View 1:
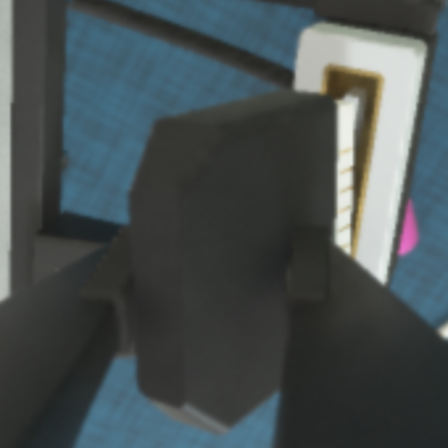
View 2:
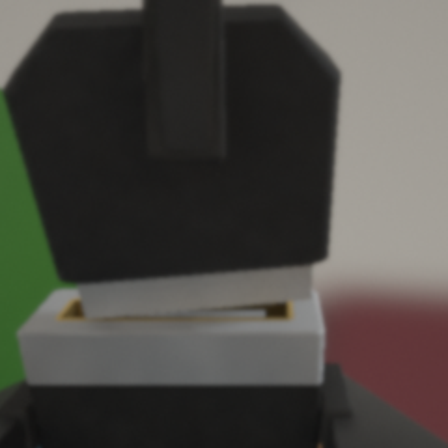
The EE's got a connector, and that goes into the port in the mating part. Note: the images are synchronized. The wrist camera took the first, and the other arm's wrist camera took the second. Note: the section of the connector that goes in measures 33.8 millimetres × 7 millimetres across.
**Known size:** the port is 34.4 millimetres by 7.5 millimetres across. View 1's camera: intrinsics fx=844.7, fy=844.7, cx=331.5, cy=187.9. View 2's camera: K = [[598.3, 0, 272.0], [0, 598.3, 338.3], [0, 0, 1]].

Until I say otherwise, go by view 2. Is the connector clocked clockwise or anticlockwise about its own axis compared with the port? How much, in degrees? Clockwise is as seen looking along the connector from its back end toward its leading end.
Anticlockwise, 7.8°

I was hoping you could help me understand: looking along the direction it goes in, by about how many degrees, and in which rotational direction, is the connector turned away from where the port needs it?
7.8° counterclockwise

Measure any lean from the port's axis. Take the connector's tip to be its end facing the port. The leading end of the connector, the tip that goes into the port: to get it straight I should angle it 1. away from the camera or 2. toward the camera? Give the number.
2

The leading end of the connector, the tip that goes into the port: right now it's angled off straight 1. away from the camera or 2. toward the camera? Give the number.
1
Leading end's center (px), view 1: x=331, y=210
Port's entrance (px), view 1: x=337, y=184
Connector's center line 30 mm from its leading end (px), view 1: x=208, y=273
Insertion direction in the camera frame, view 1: [0.24, -0.30, 0.92]
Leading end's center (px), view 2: x=200, y=296
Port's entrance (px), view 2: x=178, y=309
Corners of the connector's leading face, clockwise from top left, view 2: x=90, y=292, x=303, y=274, x=311, y=300, x=86, y=320
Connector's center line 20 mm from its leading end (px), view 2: x=187, y=176
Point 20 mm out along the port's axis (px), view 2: x=168, y=178
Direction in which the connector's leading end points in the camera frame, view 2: [0.00, 0.75, 0.66]
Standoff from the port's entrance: 2.1 mm
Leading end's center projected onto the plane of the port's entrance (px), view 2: x=200, y=308
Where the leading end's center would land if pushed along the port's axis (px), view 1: x=334, y=206

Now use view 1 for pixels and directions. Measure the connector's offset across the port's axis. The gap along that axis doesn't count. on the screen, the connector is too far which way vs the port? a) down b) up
a

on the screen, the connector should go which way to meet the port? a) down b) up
b
